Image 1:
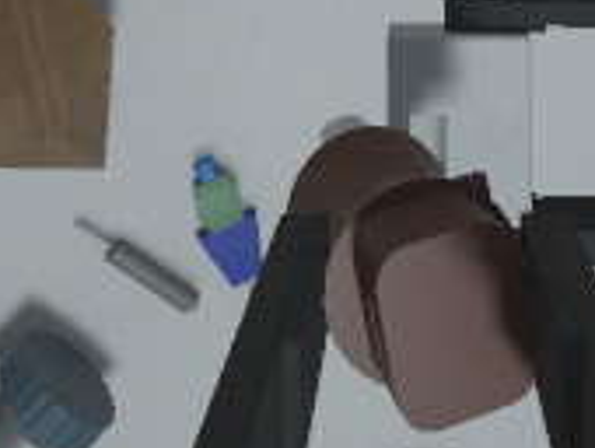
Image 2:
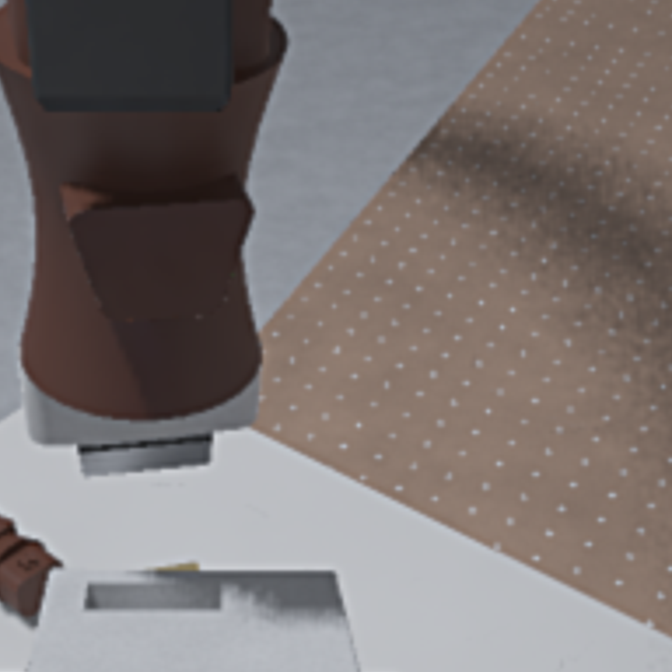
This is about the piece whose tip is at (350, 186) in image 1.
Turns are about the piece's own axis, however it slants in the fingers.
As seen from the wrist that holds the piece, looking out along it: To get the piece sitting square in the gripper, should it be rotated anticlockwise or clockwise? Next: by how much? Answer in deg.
clockwise, 11°
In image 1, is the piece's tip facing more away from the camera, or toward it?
away
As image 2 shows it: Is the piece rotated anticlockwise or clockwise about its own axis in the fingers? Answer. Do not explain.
anticlockwise
